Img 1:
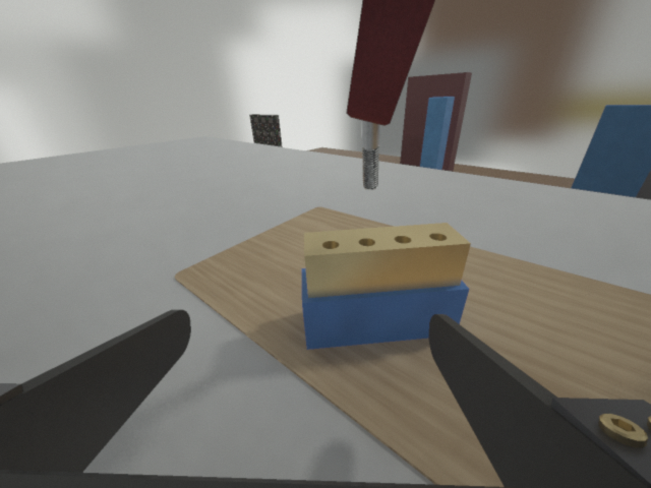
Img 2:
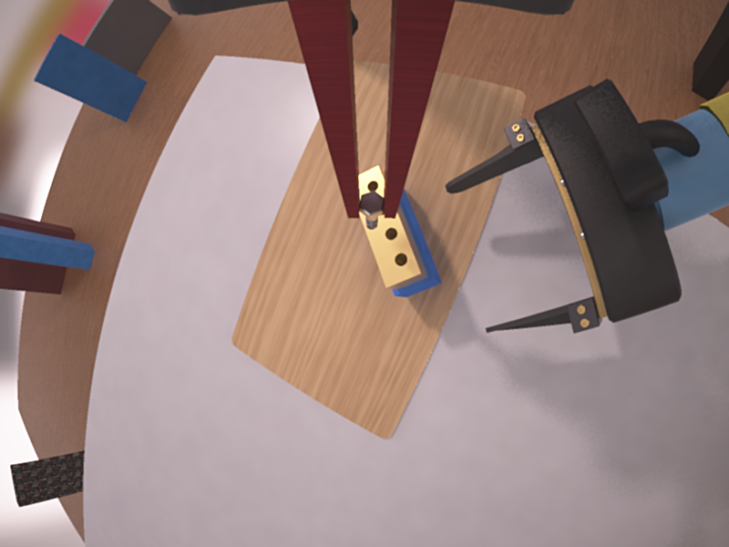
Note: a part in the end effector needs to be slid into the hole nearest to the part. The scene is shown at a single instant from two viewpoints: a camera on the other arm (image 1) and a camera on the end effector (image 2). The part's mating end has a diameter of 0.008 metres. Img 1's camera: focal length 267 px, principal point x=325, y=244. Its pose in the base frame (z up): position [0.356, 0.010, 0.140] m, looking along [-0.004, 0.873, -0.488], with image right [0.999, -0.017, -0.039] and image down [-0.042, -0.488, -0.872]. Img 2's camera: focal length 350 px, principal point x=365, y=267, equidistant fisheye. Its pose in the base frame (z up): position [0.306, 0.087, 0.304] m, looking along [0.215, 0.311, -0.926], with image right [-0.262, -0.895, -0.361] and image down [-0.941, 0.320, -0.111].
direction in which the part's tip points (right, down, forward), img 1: [0.12, 0.65, 0.75]
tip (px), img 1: x=370, y=185
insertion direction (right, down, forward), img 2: [0.36, 0.11, 0.93]
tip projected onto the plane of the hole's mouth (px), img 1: x=368, y=239
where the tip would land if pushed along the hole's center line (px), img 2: x=386, y=233
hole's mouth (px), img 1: x=366, y=242
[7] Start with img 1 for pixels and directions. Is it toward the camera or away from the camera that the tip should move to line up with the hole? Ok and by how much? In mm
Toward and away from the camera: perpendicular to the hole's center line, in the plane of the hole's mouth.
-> toward, 4 mm
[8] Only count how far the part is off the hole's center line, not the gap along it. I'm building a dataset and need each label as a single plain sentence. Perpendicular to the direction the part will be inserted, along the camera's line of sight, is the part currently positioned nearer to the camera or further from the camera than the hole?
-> It is positioned further from the camera.
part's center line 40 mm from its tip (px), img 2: x=371, y=205
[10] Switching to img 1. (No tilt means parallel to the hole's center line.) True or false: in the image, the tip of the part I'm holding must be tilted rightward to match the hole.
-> False
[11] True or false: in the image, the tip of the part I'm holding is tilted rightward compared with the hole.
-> True
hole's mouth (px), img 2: x=391, y=233
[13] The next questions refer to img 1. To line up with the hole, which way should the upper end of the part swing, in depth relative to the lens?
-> Away from the lens
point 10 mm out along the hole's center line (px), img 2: x=387, y=230
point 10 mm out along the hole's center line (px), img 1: x=367, y=225
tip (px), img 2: x=371, y=224
